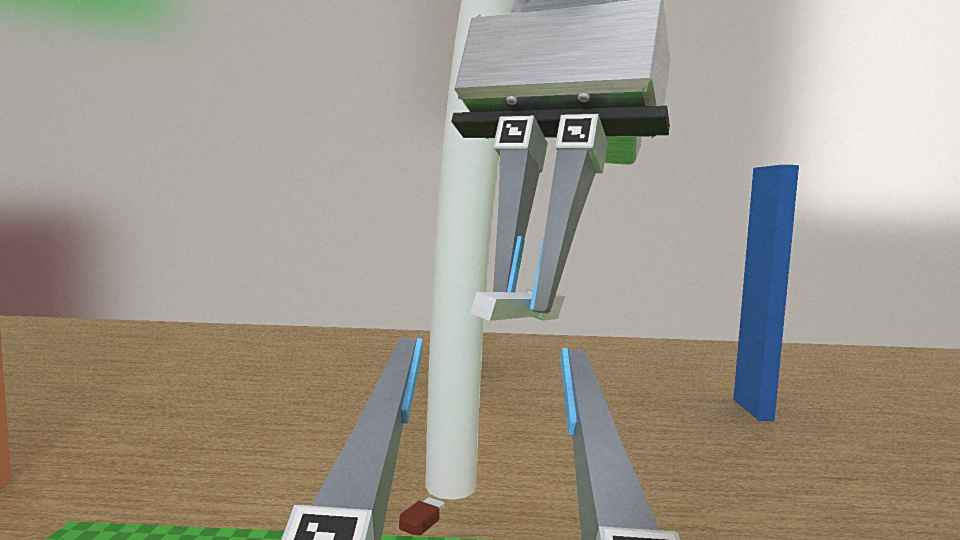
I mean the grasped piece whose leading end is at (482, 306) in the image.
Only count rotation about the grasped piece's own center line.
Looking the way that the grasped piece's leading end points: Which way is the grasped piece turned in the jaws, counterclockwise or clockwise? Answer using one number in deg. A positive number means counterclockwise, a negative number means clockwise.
13.2
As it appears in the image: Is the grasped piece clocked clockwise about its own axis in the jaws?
Yes
